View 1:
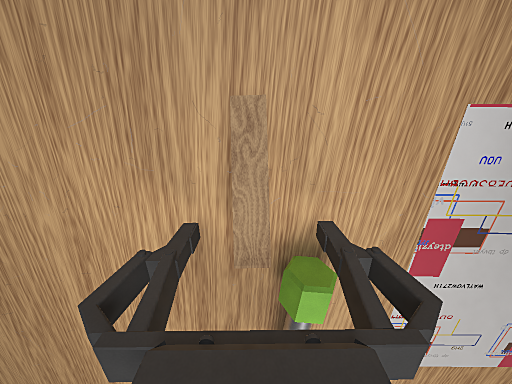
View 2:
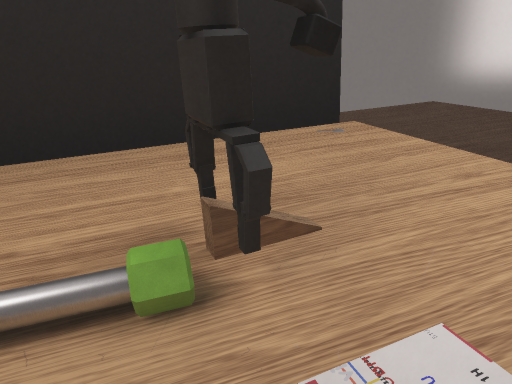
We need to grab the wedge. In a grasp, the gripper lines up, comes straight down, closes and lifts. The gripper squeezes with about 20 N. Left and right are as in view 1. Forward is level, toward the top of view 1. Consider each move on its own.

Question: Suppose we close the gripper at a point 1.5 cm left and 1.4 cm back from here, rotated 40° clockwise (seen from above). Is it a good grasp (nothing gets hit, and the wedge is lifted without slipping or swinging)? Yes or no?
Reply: No

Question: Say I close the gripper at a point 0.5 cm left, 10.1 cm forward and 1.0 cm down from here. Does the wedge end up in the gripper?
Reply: No

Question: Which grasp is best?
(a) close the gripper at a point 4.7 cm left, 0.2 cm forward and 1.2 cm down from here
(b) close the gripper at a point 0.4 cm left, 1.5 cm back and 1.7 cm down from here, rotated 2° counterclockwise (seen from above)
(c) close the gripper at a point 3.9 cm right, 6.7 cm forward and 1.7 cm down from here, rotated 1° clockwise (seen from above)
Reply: (b)

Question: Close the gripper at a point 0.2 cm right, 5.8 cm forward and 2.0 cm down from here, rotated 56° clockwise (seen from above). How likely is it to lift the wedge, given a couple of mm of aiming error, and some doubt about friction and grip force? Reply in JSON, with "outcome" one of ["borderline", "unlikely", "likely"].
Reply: {"outcome": "unlikely"}

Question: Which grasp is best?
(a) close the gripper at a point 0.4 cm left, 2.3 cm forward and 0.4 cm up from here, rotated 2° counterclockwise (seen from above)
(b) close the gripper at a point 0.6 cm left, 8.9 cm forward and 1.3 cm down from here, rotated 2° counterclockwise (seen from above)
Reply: (a)

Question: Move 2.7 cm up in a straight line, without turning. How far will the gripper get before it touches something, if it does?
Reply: All the way
